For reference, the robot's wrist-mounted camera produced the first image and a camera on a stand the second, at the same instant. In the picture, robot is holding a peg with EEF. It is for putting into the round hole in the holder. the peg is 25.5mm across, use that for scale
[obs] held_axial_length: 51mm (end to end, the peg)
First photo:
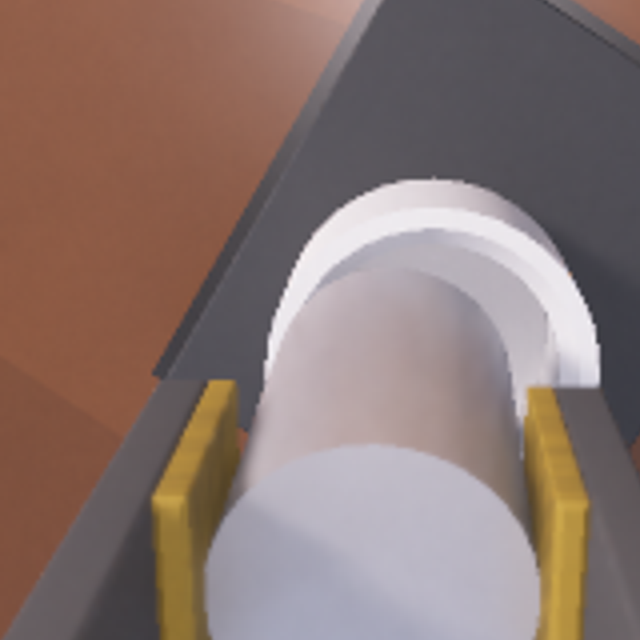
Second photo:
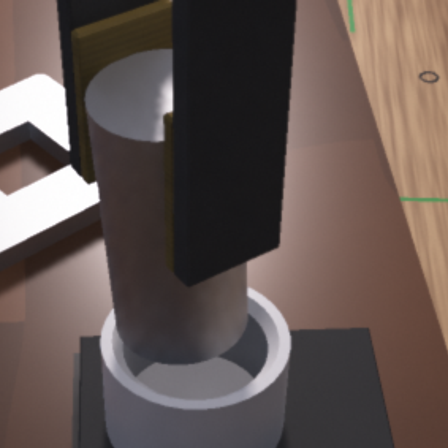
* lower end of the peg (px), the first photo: (392, 384)
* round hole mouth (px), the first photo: (433, 375)
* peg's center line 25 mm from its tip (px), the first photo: (384, 472)
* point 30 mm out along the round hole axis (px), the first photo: (437, 462)
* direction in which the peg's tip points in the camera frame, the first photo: [-0.02, -0.41, 0.91]
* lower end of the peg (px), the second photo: (181, 316)
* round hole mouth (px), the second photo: (195, 338)
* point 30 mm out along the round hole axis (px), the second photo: (197, 216)
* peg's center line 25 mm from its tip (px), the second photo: (173, 216)
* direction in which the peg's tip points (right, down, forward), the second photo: [0.06, 0.67, 0.74]
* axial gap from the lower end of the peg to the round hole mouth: 0.0025 m
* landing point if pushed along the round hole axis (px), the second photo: (181, 326)
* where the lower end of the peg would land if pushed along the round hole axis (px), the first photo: (393, 377)
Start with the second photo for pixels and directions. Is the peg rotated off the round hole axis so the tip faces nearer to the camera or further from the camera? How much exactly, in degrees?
1 deg further
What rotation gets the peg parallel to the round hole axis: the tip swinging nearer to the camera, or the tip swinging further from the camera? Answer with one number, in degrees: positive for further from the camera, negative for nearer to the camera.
-1
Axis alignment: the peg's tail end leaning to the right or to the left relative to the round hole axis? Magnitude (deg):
3 deg left
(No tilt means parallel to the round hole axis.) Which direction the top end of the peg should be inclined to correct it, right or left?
It should be inclined to the right.
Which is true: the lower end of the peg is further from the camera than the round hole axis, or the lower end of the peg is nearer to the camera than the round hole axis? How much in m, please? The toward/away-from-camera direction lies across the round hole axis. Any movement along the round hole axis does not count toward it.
0.0035 m further
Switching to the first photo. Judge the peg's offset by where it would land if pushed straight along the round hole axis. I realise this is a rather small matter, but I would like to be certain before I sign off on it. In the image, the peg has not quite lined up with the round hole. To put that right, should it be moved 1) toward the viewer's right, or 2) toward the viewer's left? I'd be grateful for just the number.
1
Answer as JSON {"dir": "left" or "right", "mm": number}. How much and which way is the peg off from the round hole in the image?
{"dir": "left", "mm": 4.4}
